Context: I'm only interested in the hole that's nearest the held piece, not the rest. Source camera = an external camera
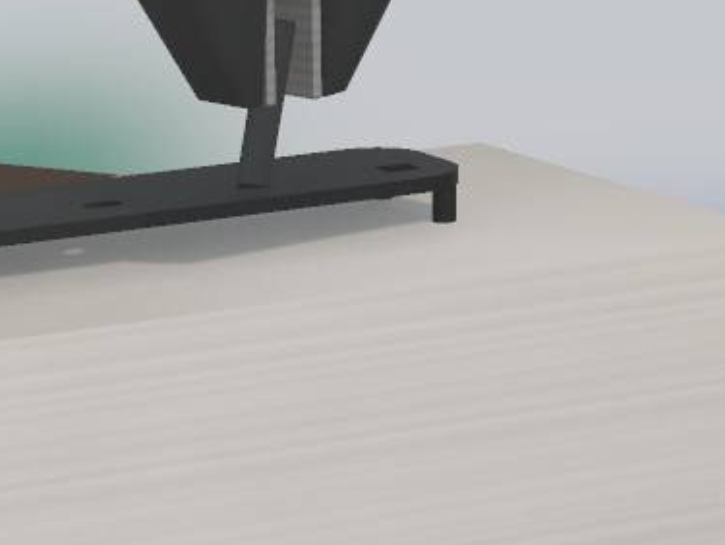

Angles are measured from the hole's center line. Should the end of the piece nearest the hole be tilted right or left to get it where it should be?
right
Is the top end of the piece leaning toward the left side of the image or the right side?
Right side
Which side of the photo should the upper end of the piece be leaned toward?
The left.
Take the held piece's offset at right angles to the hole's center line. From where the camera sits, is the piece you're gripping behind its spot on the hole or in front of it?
In front
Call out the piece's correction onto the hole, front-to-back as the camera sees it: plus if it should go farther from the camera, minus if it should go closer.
+3.7 mm
